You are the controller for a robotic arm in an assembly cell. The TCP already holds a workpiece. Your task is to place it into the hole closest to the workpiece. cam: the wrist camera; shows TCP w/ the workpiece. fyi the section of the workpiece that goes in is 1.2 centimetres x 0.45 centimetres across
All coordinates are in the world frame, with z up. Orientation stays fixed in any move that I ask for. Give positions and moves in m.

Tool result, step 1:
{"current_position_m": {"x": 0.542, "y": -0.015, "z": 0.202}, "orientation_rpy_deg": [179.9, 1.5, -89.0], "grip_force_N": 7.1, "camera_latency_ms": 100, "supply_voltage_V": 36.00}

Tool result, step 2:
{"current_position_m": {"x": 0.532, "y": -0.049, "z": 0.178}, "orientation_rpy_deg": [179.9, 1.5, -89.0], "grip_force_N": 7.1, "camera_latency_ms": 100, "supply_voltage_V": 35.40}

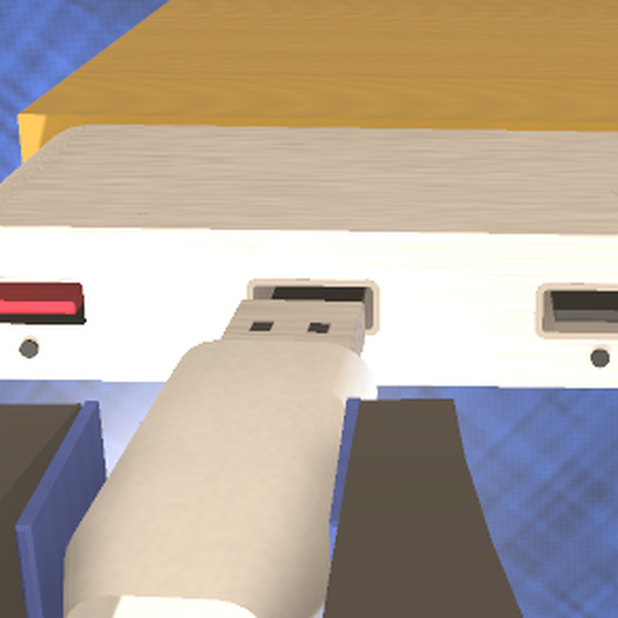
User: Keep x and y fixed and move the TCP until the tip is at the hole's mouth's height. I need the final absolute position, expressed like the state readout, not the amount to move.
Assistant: {"x": 0.532, "y": -0.049, "z": 0.171}
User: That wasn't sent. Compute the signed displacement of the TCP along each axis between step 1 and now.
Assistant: {"x": -0.010, "y": -0.034, "z": -0.024}
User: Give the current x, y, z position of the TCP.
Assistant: {"x": 0.532, "y": -0.049, "z": 0.178}
